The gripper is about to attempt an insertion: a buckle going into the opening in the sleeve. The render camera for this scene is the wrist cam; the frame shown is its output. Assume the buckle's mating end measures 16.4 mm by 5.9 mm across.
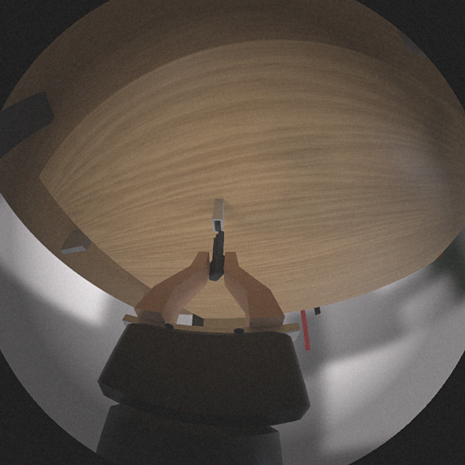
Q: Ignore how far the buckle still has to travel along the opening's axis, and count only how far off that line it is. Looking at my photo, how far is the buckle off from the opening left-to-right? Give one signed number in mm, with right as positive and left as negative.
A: +2.1 mm
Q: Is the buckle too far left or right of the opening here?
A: right
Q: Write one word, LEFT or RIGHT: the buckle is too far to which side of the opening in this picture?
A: RIGHT
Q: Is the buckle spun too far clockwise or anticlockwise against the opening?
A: clockwise
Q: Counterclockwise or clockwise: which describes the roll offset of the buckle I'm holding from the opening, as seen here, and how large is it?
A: Clockwise, 25.3°.
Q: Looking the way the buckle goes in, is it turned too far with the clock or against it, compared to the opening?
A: With it
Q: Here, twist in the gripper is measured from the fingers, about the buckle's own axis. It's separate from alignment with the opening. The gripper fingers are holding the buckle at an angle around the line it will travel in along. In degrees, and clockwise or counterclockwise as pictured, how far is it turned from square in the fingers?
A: 25.3 degrees, clockwise
